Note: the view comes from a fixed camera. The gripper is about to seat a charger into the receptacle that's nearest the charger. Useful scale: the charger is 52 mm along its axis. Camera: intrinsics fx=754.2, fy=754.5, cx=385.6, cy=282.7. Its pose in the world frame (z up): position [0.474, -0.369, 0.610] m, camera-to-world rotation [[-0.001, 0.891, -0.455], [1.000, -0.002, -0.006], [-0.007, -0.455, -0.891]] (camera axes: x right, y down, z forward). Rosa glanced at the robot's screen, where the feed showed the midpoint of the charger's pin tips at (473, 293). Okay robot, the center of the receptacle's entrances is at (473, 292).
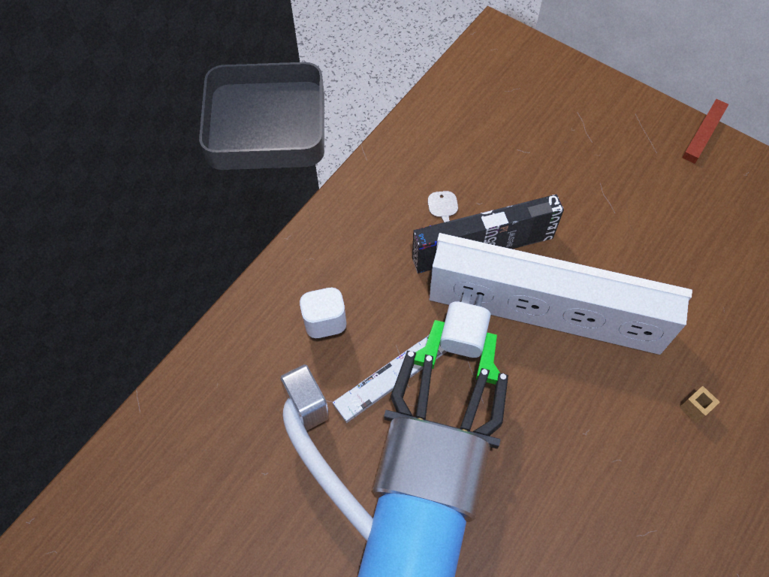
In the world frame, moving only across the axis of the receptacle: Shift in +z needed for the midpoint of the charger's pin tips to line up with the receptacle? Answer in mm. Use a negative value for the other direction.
0

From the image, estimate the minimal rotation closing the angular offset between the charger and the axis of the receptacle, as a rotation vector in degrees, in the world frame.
[0, 0, 0]

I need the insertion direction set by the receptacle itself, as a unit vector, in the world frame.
[-0.97, 0.26, 0.00]

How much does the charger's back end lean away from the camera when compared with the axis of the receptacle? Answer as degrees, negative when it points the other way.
0.0
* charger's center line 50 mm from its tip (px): (461, 346)
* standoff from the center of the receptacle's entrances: 1 mm
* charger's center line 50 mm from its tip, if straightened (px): (461, 346)
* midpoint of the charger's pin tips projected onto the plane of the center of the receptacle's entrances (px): (474, 292)
